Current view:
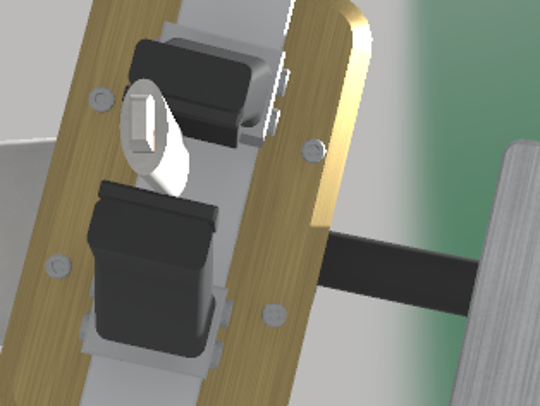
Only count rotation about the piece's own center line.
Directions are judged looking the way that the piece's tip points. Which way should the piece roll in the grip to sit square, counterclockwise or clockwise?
Counterclockwise

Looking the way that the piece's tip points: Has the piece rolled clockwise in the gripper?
Yes
